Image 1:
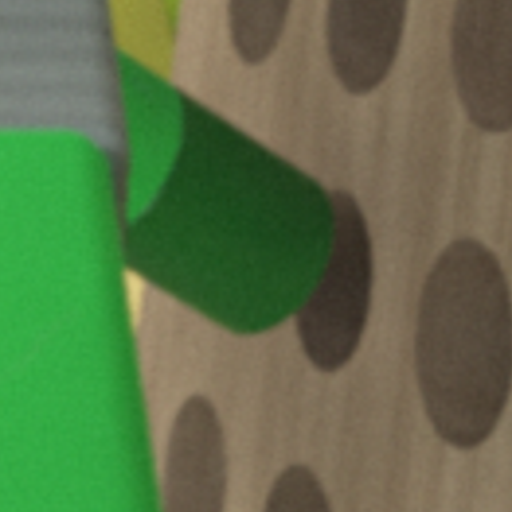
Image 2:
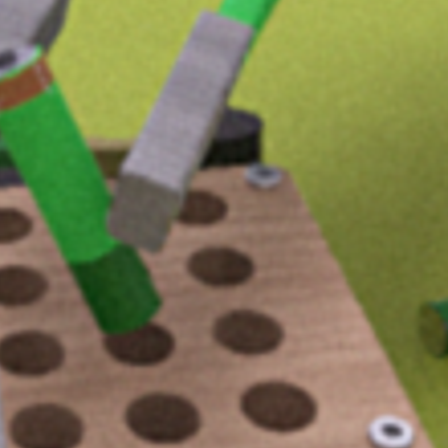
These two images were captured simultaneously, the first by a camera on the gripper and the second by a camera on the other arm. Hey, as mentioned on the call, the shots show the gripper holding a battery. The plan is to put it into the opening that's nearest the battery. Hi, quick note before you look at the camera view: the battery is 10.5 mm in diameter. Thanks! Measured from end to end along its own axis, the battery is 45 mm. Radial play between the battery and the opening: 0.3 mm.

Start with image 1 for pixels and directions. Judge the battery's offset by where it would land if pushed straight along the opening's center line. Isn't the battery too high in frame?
Yes
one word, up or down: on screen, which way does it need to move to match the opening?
down
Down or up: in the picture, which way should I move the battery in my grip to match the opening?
down
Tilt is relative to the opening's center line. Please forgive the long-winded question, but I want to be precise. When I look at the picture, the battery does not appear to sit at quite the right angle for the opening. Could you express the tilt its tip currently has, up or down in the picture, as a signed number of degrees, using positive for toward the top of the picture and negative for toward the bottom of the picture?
-20°
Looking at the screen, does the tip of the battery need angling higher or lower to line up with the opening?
Higher
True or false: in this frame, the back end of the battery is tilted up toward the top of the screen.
True
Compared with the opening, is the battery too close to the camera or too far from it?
Too close
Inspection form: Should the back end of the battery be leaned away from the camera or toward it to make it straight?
The back end should be leaned 18° away from the camera.
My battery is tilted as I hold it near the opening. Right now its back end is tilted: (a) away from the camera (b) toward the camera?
b
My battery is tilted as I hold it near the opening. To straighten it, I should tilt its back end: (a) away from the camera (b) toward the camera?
a
